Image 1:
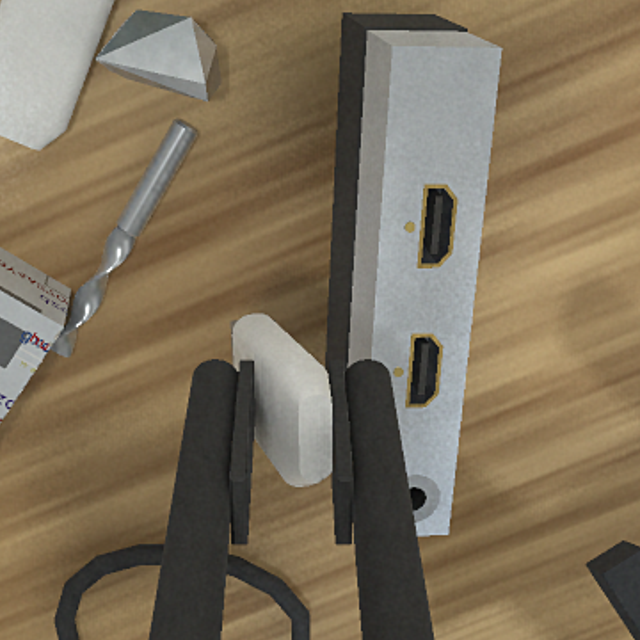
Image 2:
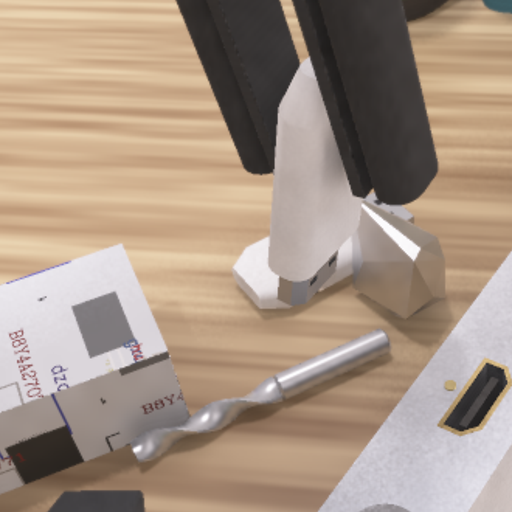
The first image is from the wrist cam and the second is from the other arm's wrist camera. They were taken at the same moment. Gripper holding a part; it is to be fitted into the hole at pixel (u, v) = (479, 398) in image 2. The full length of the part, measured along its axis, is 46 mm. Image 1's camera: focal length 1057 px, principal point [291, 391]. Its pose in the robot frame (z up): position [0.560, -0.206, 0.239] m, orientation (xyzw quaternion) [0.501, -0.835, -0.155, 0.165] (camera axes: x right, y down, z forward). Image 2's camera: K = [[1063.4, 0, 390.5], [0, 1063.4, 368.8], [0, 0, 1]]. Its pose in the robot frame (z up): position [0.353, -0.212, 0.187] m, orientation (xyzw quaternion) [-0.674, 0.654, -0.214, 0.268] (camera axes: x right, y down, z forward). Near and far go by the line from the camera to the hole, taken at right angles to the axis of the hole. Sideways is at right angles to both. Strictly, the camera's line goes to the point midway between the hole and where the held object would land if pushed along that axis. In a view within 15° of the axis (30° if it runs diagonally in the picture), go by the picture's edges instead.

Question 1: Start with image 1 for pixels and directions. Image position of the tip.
[243, 354]
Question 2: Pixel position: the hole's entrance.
[424, 371]
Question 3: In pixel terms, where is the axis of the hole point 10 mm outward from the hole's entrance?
[436, 392]
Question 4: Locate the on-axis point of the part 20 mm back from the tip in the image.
[271, 386]
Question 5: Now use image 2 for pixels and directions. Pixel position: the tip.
[309, 282]
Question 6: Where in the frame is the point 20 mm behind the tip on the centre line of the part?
[320, 194]
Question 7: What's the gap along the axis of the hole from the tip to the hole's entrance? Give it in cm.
0.39 cm
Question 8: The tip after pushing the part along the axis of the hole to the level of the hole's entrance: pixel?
[312, 297]
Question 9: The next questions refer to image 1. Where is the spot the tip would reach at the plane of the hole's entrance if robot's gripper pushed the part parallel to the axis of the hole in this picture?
[241, 347]
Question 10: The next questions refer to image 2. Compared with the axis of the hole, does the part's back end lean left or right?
right
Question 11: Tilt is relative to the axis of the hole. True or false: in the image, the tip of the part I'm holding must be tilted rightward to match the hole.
True
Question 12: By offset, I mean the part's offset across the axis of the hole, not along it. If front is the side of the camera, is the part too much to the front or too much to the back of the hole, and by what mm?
Too much to the back, 26.0 mm.
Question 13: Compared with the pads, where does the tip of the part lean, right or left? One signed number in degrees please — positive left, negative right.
16.4
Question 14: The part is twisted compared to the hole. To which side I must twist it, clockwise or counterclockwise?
Clockwise
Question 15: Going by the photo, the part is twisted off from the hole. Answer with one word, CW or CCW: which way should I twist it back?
CW
